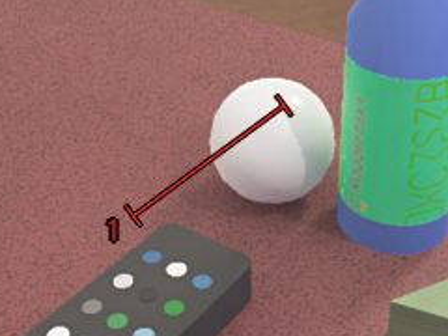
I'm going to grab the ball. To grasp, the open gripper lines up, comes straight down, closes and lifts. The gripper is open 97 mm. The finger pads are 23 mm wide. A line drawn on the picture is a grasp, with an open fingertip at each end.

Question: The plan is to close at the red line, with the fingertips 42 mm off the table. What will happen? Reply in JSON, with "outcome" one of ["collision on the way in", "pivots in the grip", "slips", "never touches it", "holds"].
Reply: {"outcome": "collision on the way in"}
